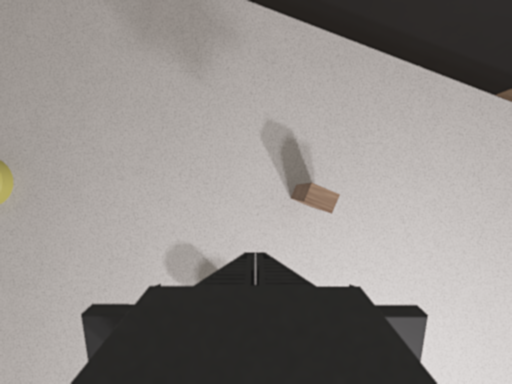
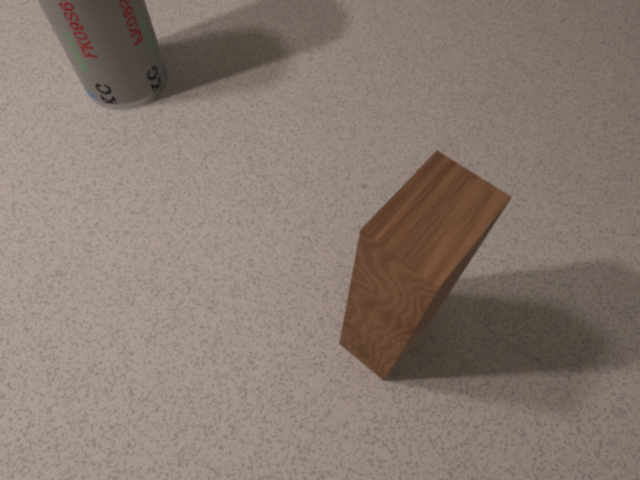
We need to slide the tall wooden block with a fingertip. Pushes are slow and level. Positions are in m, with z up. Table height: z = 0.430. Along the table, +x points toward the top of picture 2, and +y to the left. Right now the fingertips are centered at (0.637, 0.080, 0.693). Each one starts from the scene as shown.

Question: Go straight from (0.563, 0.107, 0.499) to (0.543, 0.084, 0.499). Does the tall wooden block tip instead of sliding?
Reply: Yes

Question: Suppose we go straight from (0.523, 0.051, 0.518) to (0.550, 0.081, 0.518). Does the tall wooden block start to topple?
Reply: Yes.

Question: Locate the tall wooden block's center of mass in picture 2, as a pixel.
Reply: (405, 287)
